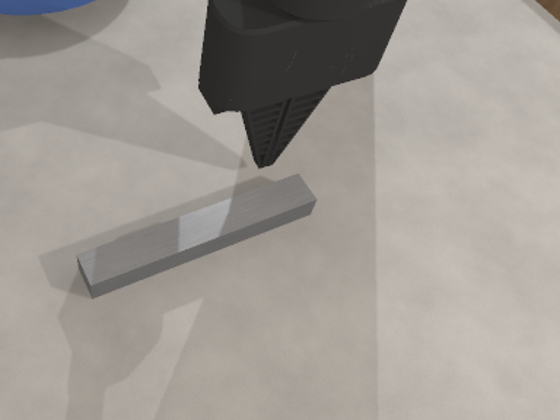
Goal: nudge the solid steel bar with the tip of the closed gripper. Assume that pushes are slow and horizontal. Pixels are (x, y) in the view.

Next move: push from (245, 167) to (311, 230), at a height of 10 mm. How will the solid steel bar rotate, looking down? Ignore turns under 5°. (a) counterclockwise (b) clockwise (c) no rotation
b
